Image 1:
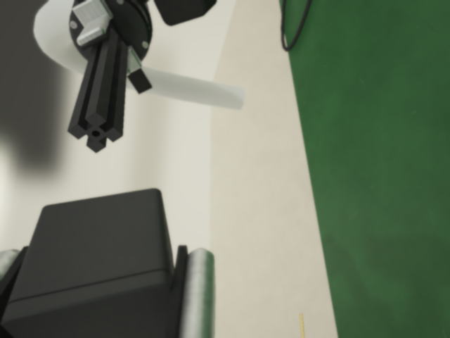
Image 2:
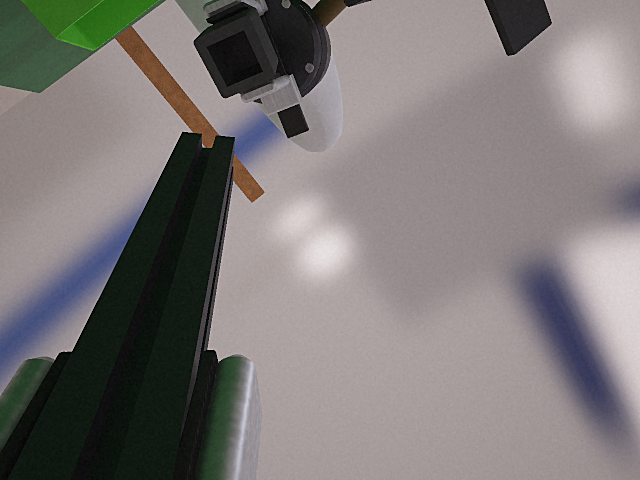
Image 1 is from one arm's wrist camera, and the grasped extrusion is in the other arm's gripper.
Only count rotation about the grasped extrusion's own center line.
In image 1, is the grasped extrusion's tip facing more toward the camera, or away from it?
Toward

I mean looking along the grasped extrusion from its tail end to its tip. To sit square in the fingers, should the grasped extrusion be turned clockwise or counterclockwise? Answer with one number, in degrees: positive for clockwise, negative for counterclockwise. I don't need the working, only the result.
-8

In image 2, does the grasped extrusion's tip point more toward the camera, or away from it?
Away

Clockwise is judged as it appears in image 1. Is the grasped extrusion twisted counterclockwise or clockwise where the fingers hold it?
Counterclockwise
